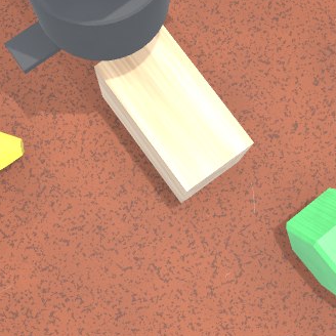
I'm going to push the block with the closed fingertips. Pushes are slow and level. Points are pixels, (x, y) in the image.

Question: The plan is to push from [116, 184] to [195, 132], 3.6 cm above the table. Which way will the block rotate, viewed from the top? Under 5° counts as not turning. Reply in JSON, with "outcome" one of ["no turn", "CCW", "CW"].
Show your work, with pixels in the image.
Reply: In the image, it goes mostly right.
The center of mass is at [171, 117].
The push's line passes below the center of mass.
Pushing right, below the center of mass, turns it counterclockwise.
Answer: {"outcome": "CCW"}
